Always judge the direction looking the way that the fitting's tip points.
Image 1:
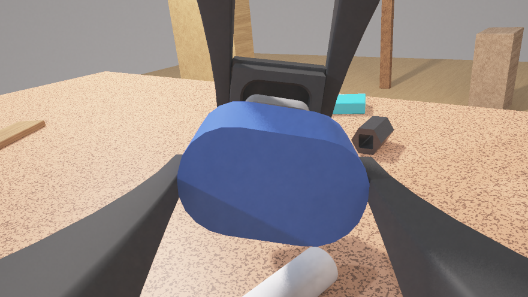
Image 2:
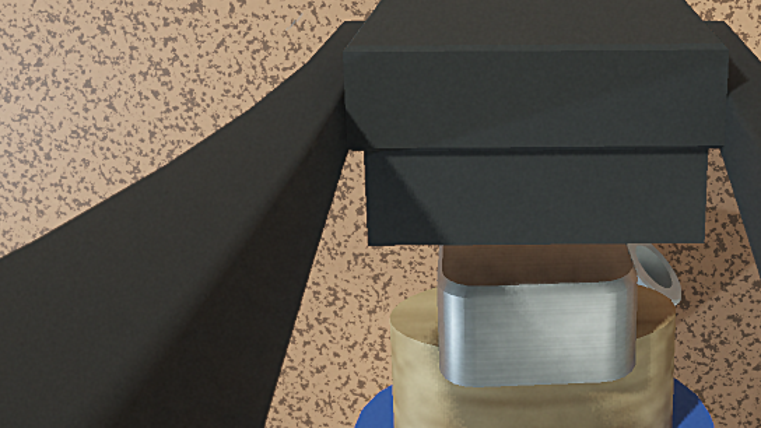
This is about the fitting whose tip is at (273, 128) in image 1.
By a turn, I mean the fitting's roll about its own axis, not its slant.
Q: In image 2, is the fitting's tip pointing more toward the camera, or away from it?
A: Toward
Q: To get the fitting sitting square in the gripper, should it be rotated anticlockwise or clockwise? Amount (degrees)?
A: Anticlockwise, 8°
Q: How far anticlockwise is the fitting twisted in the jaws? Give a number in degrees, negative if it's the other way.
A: -8
